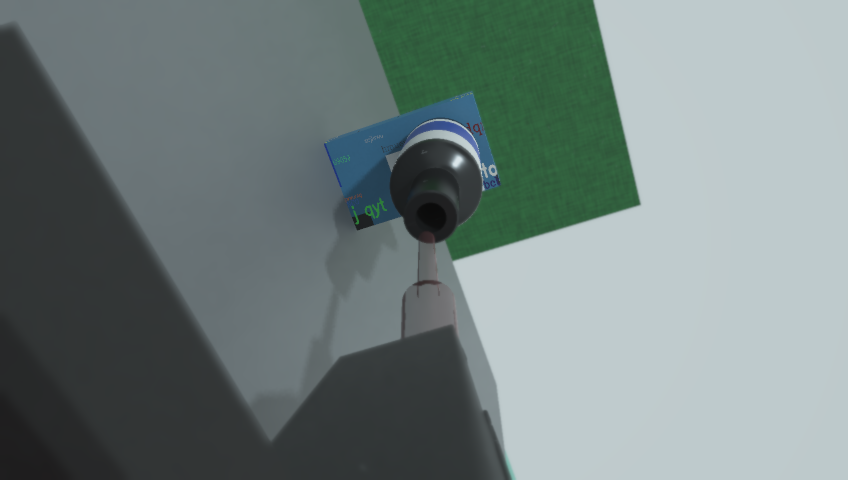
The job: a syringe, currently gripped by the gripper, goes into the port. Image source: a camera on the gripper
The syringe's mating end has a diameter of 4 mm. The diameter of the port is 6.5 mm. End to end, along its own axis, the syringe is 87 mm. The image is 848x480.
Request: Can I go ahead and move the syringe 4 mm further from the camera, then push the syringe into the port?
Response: Not yet. That move goes the wrong way. Swing the syringe's rear end 5° to the left and 8° nearer to the camera, pivoting on its leading end. Shift the syringe 4 mm nearer to the camera. Then slide it straight in.
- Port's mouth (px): (430, 217)
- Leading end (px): (426, 238)
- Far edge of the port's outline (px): (428, 232)
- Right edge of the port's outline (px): (446, 220)
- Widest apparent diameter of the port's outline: 31 px
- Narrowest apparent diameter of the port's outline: 30 px
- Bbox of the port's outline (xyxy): [415, 202, 446, 232]
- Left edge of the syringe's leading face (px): (418, 237)
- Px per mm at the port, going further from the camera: 4.6
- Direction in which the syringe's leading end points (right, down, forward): [-0.01, -0.46, 0.89]
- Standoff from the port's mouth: 3 mm
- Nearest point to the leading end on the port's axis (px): (430, 221)
